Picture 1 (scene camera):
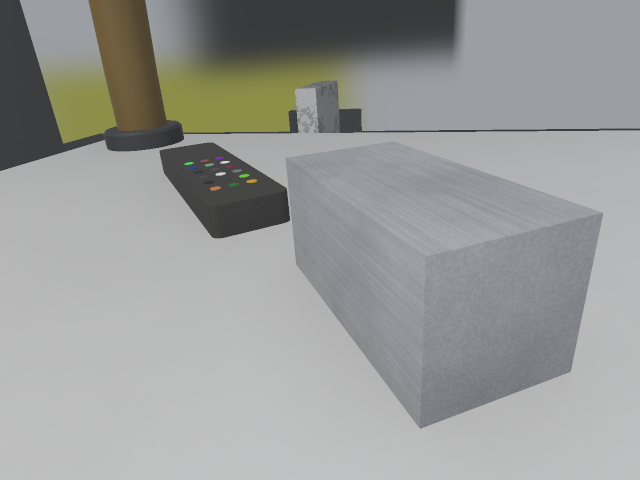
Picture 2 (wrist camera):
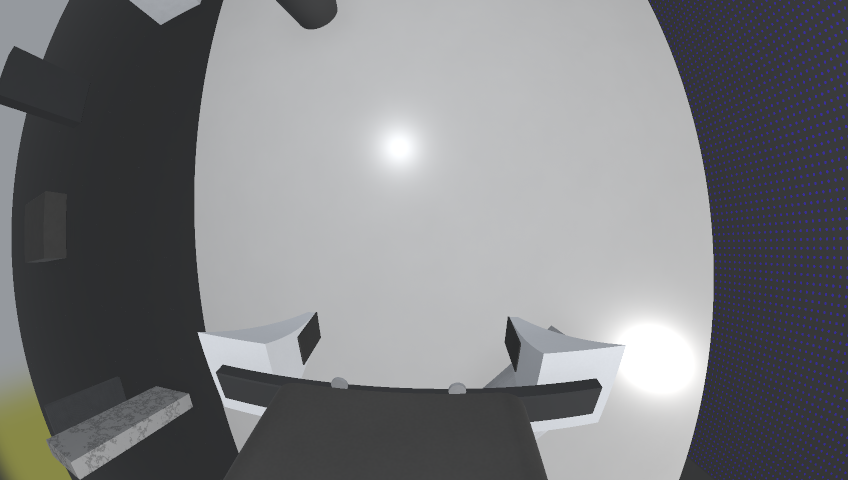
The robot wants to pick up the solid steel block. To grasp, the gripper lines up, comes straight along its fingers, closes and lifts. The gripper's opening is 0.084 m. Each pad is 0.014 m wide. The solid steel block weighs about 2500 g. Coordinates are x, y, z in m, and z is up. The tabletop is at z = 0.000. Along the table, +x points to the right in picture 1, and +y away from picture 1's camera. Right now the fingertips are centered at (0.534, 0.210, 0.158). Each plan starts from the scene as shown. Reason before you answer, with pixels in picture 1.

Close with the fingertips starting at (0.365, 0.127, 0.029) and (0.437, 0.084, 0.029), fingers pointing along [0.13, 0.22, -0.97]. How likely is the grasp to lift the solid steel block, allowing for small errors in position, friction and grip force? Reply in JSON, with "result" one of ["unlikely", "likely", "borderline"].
Open fingertips: (303, 279) and (607, 350)
Their height above the table: 0.029 m
Way in: clear.
The fingers overlap it by 0.026 m from their tips.
They meet a corner or a slope.
That's too steep for friction to hold.
Answer: {"result": "unlikely"}

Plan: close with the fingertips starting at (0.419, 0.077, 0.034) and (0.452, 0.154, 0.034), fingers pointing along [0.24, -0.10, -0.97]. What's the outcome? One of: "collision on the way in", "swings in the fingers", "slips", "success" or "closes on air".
Open fingertips: (546, 357) and (540, 217)
Their height above the table: 0.034 m
Way in: clear.
The fingers overlap it by 0.021 m from their tips.
They meet a corner or a slope.
That's too steep for friction to hold.
Answer: slips
